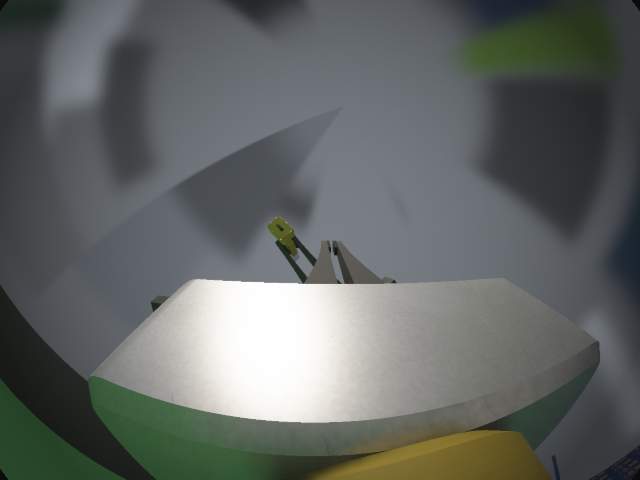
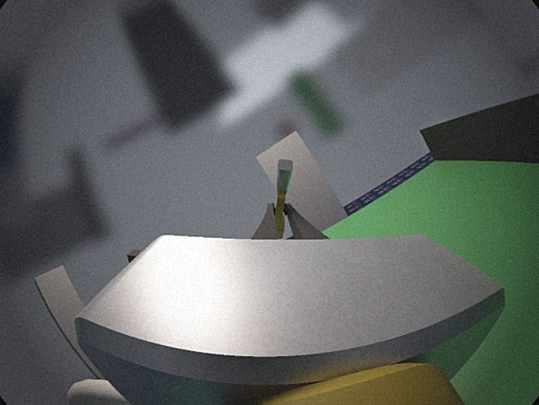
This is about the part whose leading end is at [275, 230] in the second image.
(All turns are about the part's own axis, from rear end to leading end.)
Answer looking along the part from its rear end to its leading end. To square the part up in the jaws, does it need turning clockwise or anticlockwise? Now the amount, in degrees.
anticlockwise, 6.2 deg

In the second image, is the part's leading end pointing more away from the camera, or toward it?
away
